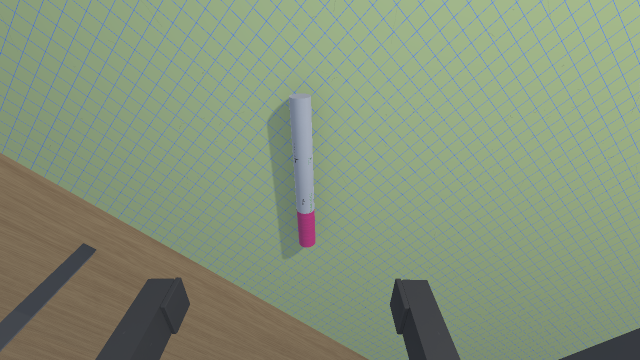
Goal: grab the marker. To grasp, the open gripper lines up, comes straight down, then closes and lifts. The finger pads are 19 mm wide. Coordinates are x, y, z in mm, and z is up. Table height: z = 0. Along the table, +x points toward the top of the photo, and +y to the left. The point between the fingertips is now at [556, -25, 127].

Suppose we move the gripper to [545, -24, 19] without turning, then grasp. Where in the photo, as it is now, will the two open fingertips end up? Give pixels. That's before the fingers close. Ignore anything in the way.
[242, 188] and [358, 189]

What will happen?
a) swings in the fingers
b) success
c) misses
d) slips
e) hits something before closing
c

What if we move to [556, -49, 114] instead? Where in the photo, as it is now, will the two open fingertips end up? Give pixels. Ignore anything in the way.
[243, 269] and [433, 270]

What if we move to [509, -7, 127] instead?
[173, 347] and [347, 347]
